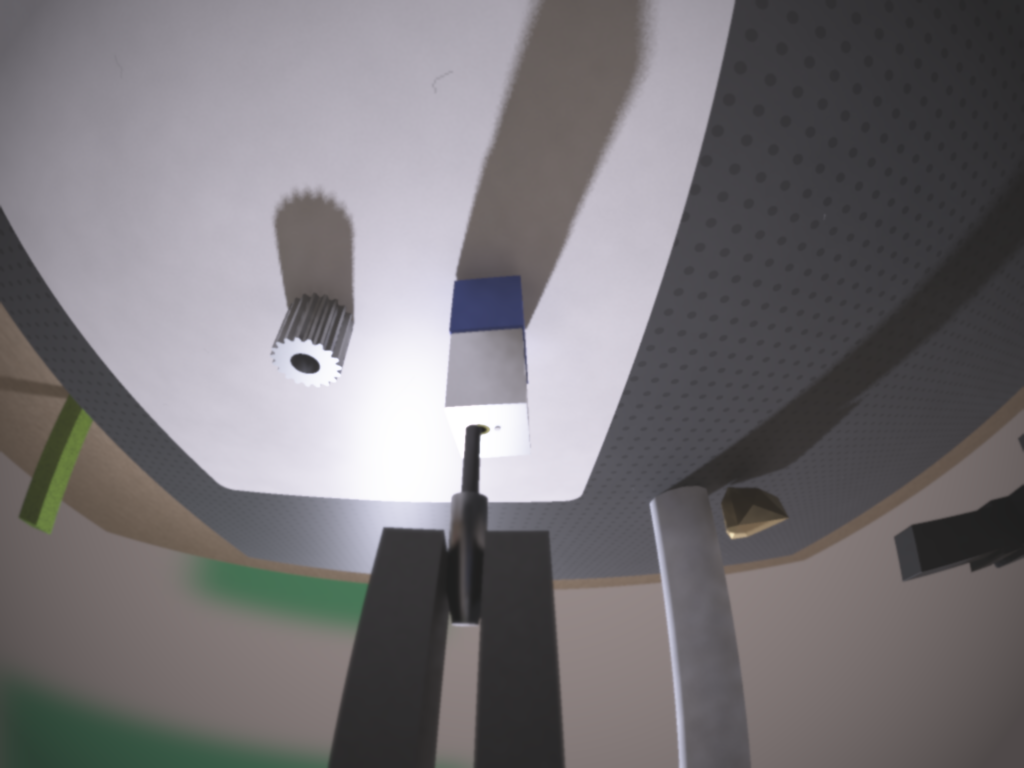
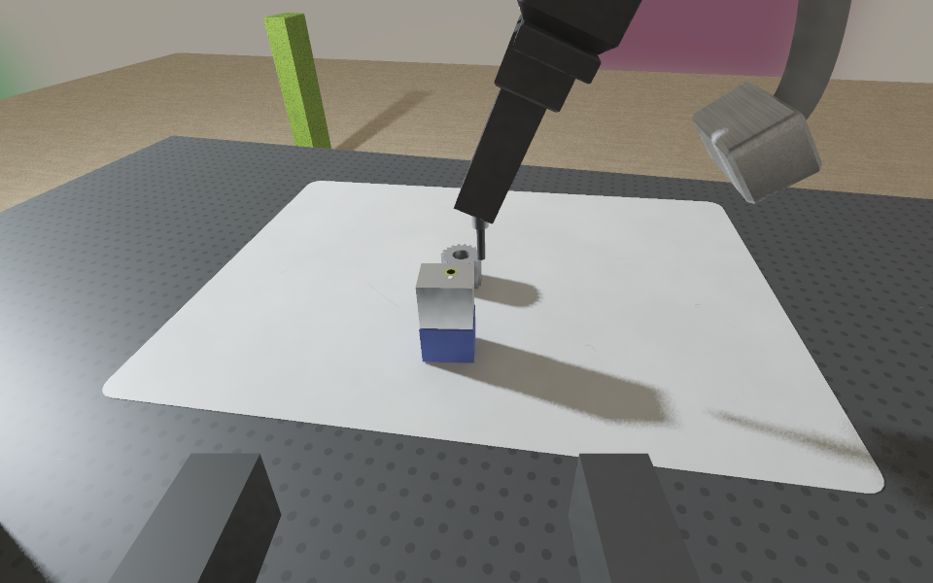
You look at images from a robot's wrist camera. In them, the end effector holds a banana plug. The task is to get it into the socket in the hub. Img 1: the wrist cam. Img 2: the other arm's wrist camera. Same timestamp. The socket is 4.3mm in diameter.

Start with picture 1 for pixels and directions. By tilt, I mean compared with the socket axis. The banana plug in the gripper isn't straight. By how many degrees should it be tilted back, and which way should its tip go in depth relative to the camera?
2°, tip away from the camera
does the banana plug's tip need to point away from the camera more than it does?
yes
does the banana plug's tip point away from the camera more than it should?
no
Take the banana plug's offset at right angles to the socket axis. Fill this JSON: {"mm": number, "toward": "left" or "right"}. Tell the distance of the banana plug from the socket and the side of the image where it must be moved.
{"mm": 1.5, "toward": "right"}
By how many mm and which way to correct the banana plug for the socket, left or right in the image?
1.5 mm right
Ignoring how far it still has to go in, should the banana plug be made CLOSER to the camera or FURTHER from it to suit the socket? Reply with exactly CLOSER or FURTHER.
FURTHER
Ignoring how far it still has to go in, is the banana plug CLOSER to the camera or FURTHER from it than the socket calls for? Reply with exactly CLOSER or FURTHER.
CLOSER
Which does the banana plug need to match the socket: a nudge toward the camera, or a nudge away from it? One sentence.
It needs a nudge away from the camera.
